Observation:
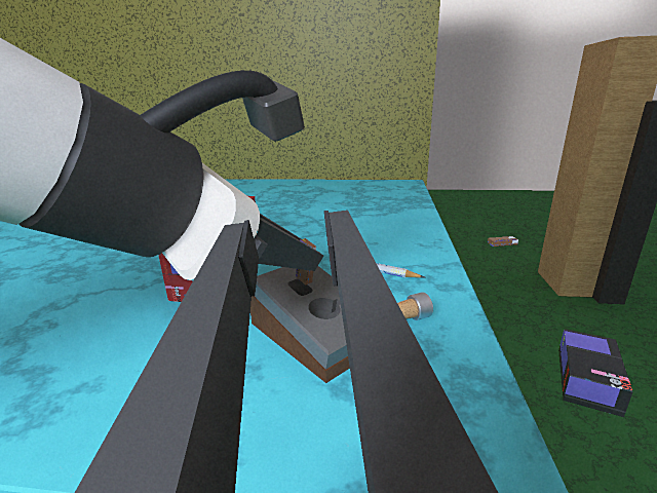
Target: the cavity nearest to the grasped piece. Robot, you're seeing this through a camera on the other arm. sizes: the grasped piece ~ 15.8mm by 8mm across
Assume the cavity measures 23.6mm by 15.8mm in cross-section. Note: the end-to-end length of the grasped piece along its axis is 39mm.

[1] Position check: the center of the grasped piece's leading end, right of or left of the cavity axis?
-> right

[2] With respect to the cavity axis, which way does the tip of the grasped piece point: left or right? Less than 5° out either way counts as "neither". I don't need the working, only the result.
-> neither

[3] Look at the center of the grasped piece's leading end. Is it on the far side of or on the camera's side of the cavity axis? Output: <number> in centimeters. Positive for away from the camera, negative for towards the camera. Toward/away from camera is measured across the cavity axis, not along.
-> 0.08

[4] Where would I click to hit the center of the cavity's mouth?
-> (300, 287)

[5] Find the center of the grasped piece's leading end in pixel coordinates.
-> (303, 279)

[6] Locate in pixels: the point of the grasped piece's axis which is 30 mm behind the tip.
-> (306, 251)

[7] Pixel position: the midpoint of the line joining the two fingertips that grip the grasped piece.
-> (309, 255)

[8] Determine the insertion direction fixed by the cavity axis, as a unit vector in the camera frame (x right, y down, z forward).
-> [-0.12, 0.84, 0.52]

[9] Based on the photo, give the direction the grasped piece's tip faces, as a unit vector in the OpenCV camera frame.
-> [-0.12, 0.84, 0.52]

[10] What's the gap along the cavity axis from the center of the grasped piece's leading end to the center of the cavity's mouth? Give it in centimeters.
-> 0.82 cm

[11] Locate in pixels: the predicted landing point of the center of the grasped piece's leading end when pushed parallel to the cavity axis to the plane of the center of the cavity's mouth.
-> (303, 286)

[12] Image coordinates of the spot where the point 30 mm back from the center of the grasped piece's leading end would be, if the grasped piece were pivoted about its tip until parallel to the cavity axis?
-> (306, 251)
